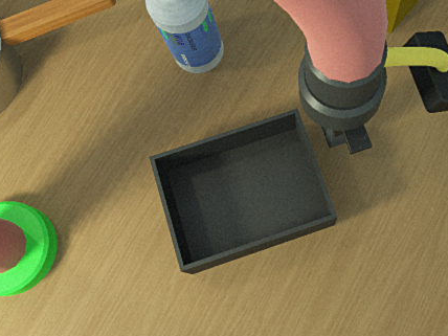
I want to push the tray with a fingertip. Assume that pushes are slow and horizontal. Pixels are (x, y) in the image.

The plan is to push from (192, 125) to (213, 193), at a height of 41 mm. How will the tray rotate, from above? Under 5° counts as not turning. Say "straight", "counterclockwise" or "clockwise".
counterclockwise
